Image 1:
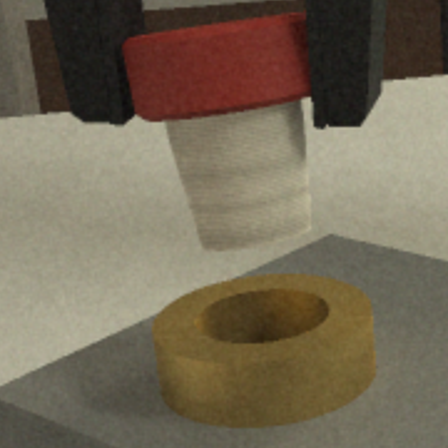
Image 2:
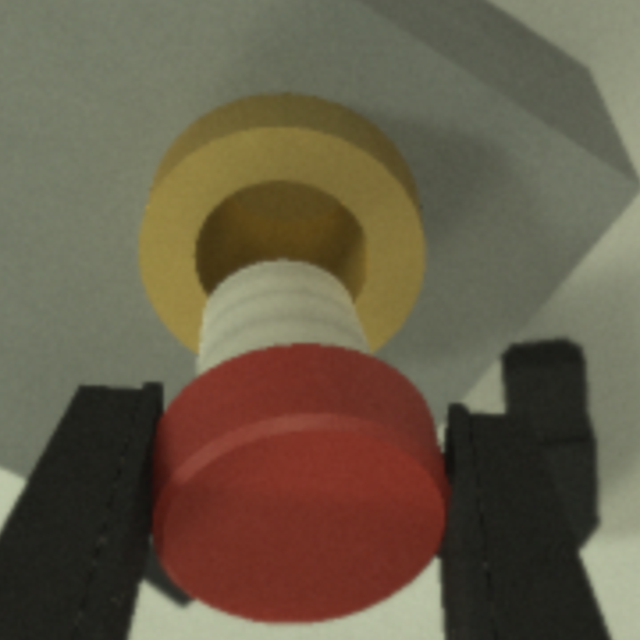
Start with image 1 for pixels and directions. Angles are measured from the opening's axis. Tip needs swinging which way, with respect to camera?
Away from the camera.
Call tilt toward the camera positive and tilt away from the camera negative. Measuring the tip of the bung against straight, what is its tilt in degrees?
+9°
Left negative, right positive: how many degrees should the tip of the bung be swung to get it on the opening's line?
-4°
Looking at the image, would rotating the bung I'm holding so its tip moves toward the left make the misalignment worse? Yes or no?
No
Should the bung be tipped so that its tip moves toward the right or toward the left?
Its tip should move toward the left.
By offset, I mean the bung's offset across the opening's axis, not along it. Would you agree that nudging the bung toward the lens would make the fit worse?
No
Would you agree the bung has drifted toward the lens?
No
